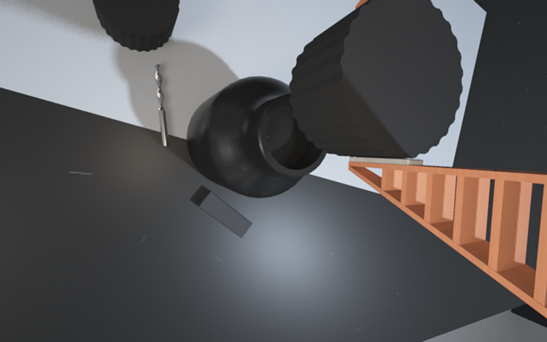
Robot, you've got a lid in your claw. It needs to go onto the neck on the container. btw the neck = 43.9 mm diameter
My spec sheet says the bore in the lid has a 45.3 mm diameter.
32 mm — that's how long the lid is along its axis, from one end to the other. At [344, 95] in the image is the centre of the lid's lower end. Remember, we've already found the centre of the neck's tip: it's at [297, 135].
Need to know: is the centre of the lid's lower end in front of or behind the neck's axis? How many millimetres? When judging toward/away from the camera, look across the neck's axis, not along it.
4.2 mm behind
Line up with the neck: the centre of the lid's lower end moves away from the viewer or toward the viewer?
toward
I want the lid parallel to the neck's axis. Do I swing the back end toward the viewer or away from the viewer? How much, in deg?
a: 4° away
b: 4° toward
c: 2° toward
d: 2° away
a
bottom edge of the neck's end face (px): [303, 174]
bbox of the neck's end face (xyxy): [261, 94, 329, 175]
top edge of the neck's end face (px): [291, 94]
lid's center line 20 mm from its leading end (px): [379, 85]
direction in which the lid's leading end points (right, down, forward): [-0.38, -0.08, 0.92]
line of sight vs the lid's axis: 38°
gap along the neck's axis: 34.2 mm
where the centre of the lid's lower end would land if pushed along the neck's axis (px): [300, 106]
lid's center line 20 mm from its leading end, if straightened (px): [382, 85]
